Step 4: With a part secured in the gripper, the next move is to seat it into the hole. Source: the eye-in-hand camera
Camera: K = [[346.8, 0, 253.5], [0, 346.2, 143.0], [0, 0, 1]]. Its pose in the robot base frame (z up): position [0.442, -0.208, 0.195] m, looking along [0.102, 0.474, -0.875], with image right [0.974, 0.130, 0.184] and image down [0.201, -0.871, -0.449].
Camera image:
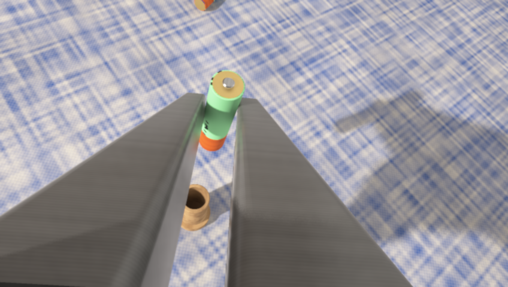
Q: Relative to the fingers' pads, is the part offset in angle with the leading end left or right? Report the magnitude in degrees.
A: 8° left
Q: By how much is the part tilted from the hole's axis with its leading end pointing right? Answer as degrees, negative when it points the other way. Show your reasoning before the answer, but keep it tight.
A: Leading end at (211, 139)
30 mm back along its center line: (221, 106)
If it were straight, that would be at (218, 99)
The difference has a component of 4.1 px right
At about 2.99 px/mm, that's 4.1 / 2.99 = 1.4 mm
Its tail end leans asin(1.4 / 30) = 3° that way, so its leading end points left
Answer: -3
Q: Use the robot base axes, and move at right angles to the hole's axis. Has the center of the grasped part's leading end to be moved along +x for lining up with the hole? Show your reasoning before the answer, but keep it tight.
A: Move right ≈ -3.7 mm, along [1.00, 0.07, 0.00]
Move farther from the camera ≈ -13.4 mm, along [-0.07, 1.00, 0.00]
x: -3.7 × 1.0 + -13.4 × -0.07 = -2.8 mm
Answer: No
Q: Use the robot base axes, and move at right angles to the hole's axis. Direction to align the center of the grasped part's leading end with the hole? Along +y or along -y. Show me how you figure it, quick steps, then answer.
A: Move right ≈ -3.7 mm, along [1.00, 0.07, 0.00]
Move farther from the camera ≈ -13.4 mm, along [-0.07, 1.00, 0.00]
y: -3.7 × 0.07 + -13.4 × 1.0 = -13.7 mm
Answer: -y
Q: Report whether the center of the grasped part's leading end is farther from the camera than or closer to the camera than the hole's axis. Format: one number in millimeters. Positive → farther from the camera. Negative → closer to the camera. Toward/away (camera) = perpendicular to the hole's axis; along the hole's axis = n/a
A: 13.4
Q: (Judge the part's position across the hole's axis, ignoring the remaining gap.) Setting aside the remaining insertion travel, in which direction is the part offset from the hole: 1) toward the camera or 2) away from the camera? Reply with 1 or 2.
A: 2
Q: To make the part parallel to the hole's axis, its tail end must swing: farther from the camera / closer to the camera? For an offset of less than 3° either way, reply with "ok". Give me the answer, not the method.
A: Farther
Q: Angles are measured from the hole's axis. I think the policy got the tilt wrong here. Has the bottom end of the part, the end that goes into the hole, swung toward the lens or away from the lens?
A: away
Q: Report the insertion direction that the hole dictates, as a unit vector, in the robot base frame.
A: [0.00, 0.00, -1.00]
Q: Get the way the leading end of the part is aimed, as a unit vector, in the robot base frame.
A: [-0.05, 0.08, -1.00]
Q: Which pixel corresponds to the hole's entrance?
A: (194, 198)
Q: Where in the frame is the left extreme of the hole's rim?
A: (183, 196)
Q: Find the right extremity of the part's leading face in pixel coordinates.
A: (223, 141)
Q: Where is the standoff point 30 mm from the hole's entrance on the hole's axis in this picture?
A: (197, 175)
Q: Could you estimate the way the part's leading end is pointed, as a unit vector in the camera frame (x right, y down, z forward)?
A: [-0.22, 0.37, 0.90]
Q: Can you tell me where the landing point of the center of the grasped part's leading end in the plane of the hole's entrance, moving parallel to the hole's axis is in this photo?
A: (205, 173)
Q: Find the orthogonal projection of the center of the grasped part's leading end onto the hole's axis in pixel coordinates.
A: (198, 168)
